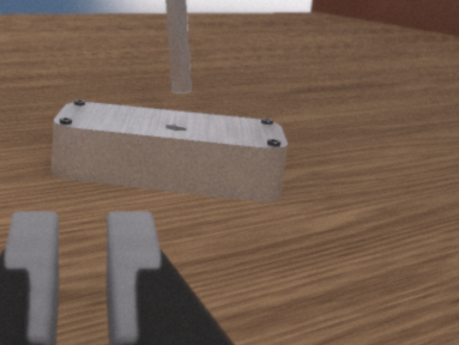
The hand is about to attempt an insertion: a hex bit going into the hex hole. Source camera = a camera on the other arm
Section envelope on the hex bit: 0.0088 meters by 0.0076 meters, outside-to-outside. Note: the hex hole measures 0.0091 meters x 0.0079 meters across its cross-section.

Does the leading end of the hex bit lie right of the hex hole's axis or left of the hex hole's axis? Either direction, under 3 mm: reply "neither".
neither

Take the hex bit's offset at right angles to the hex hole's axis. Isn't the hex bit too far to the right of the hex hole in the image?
Yes

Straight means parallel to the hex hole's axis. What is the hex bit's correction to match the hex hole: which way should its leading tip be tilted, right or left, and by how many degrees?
Left, 8.4 degrees

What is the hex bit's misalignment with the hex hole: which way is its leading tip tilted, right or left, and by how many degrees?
Right, 8.4 degrees

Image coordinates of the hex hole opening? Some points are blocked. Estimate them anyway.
(176,127)

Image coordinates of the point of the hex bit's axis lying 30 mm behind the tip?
(176,15)

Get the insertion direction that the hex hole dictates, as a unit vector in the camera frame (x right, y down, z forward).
[-0.06, 0.98, 0.20]

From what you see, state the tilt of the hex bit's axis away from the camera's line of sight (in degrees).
74.3 deg

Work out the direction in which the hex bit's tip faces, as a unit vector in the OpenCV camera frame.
[0.09, 0.97, 0.23]

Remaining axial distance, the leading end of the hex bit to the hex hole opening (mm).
14.8 mm

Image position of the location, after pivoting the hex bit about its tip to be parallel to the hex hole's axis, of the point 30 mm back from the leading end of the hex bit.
(188,14)

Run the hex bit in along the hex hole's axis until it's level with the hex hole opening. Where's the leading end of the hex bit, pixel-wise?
(178,127)

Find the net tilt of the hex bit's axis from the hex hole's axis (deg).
9.0 deg
